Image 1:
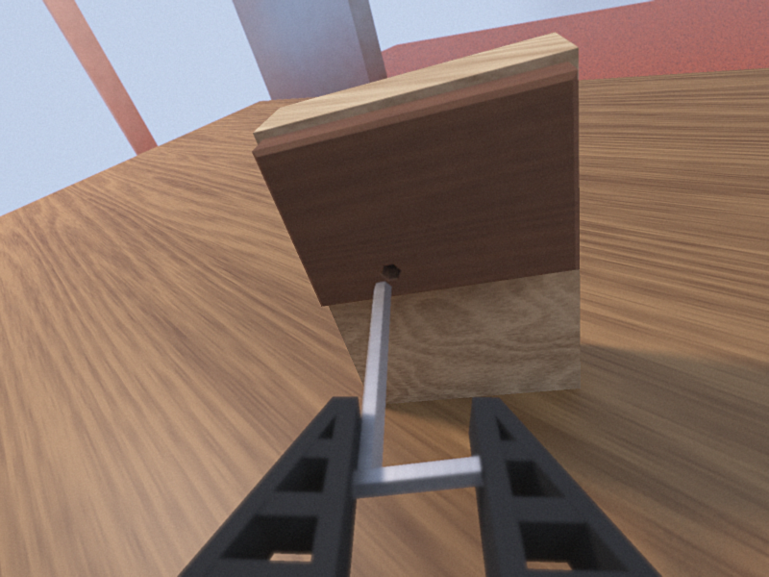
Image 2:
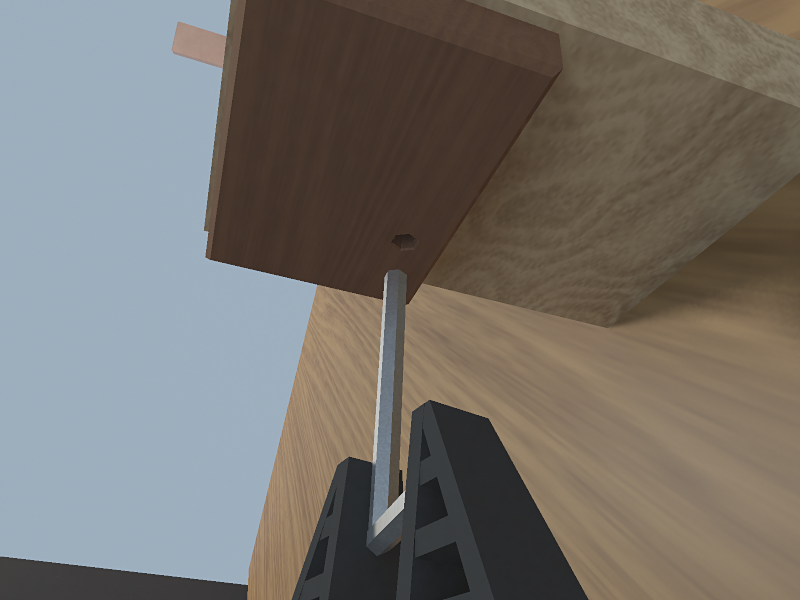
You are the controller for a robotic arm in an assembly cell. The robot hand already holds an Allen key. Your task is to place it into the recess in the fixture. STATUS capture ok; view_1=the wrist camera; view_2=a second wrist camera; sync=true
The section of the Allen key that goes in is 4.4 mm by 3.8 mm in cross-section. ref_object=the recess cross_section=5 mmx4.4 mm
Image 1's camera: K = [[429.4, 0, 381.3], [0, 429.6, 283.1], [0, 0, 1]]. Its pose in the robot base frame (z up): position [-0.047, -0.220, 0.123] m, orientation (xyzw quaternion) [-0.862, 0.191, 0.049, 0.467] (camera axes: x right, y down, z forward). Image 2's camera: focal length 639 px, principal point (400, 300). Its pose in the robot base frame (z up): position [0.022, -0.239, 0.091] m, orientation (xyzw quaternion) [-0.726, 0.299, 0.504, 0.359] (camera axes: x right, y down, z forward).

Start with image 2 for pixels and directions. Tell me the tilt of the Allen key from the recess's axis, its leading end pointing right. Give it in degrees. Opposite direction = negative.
-1
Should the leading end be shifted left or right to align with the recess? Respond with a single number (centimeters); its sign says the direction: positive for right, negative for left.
0.13
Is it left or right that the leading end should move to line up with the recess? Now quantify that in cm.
0.13 cm right
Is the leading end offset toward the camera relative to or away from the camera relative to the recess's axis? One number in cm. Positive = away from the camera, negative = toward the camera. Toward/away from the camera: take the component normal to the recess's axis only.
0.07
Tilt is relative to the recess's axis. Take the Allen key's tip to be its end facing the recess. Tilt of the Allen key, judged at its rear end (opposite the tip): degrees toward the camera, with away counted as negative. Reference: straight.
3°
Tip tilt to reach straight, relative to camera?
3° toward the camera.
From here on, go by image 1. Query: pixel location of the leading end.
(382, 287)
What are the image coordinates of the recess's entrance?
(390, 272)
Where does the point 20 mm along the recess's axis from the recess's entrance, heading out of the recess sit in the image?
(382, 325)
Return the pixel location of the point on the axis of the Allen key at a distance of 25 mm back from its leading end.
(376, 364)
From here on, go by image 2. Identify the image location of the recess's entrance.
(404, 242)
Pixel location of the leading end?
(395, 275)
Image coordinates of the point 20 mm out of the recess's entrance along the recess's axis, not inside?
(398, 330)
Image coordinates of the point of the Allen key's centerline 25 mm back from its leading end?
(389, 391)
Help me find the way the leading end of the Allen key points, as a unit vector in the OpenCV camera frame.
[0.04, -0.80, 0.59]
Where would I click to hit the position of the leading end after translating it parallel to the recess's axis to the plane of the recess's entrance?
(398, 244)
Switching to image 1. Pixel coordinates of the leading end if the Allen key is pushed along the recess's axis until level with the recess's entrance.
(386, 269)
